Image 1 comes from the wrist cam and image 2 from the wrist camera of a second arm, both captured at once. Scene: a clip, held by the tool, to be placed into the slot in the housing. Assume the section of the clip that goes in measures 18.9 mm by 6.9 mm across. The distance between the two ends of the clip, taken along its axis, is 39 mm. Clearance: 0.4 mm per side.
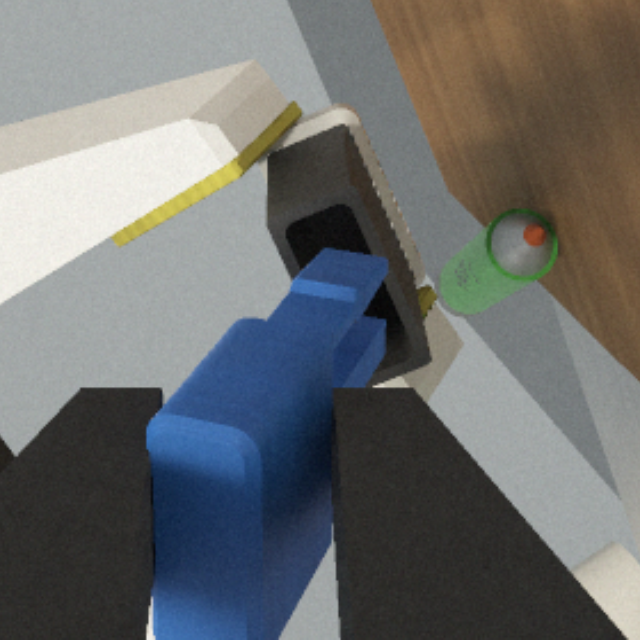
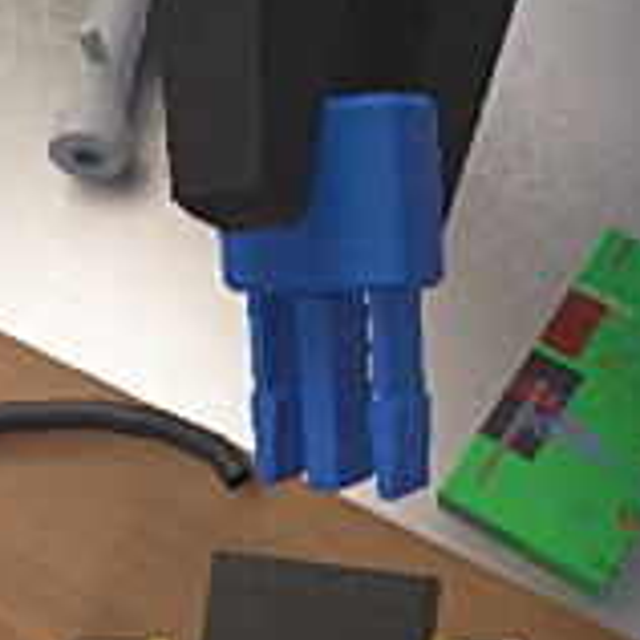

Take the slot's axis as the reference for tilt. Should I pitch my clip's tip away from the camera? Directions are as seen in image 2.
No.
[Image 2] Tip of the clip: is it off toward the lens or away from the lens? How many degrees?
Away from the lens, 19°
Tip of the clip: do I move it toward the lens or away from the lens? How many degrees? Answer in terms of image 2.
Toward the lens, 19°
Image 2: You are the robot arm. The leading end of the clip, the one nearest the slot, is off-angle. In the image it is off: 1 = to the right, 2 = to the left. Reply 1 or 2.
1
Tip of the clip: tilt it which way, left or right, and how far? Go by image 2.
10° to the left
